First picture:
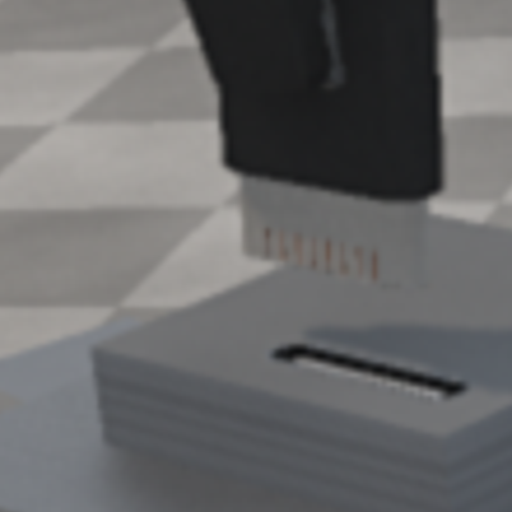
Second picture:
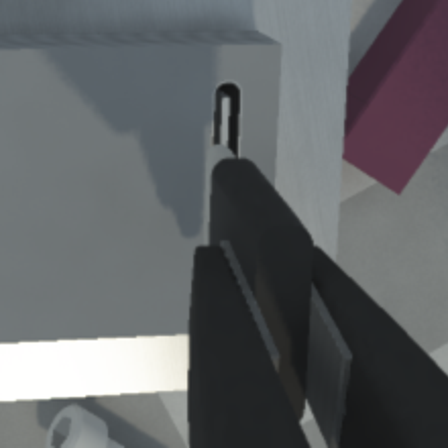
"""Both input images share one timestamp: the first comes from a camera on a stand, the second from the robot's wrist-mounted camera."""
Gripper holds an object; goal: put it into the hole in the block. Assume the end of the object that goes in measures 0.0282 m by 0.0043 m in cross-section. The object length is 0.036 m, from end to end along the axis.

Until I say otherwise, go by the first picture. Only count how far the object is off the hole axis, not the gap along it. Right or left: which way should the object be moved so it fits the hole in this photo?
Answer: right

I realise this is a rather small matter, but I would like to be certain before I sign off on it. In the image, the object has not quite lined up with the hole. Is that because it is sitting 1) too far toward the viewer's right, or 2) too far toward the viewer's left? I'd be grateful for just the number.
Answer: 2

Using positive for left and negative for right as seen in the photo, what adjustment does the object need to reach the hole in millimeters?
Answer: -2.0 mm

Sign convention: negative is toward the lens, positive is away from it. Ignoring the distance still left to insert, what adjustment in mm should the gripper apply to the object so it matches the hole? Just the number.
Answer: -9.3

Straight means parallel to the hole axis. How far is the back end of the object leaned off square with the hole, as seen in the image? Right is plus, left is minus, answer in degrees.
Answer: 4°

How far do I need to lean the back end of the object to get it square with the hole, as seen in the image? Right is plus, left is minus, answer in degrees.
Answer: -4°

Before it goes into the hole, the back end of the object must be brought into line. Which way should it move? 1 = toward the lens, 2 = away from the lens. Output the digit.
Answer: 1

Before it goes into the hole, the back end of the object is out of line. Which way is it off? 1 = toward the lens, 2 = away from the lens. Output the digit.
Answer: 2

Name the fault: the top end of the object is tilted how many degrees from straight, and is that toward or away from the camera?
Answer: 4 degrees away from the camera
